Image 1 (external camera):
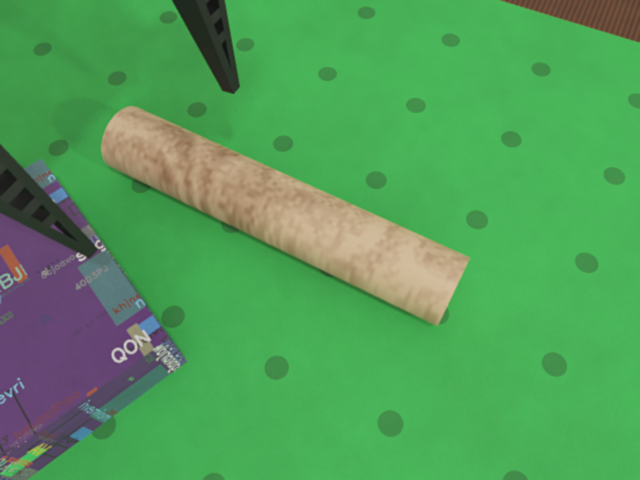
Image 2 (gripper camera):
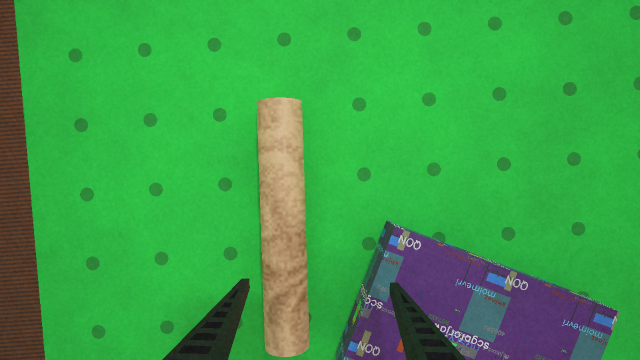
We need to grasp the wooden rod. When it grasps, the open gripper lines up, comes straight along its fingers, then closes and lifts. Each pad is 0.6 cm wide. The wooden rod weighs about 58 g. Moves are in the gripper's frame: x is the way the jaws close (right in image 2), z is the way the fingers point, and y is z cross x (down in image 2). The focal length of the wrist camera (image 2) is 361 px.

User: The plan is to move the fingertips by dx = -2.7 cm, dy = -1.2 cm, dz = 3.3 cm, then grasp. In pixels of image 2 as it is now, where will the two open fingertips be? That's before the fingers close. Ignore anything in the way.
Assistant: [215, 233] and [336, 236]

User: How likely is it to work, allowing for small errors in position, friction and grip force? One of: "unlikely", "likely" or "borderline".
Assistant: unlikely

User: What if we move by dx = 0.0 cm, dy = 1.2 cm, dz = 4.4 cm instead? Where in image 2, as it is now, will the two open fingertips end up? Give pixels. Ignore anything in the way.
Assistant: [263, 262] and [376, 265]

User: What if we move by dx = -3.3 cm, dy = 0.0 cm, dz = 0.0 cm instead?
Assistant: [185, 281] and [325, 285]
